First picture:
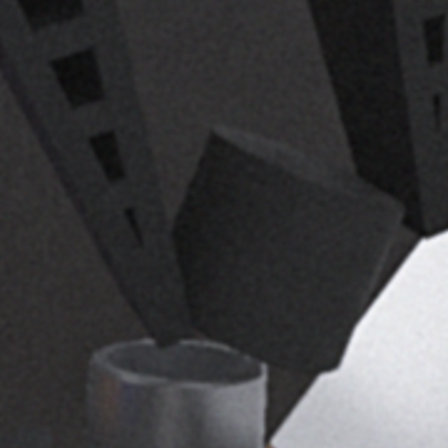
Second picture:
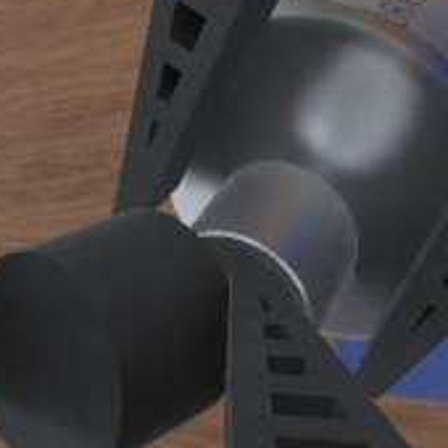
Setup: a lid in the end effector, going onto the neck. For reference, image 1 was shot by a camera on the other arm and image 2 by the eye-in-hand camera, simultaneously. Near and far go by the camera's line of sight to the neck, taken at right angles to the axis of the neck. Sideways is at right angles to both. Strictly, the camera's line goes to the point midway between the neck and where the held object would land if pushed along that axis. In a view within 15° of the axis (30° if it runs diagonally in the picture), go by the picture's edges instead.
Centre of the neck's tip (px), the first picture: (178, 360)
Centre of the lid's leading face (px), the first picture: (244, 323)
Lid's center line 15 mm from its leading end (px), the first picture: (290, 208)
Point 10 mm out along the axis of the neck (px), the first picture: (182, 274)
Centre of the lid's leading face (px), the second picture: (161, 309)
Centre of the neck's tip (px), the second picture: (233, 310)
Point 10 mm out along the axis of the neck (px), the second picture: (202, 357)
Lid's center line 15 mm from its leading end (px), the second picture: (75, 349)
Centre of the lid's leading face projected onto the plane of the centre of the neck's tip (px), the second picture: (175, 291)
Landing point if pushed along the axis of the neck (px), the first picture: (242, 358)
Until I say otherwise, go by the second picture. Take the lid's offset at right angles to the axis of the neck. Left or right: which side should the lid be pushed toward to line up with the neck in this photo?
right
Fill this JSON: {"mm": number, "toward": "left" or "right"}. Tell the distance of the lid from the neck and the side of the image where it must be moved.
{"mm": 7.1, "toward": "right"}
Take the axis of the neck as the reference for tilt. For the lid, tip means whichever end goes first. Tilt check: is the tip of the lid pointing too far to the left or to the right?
right
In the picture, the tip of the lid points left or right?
right
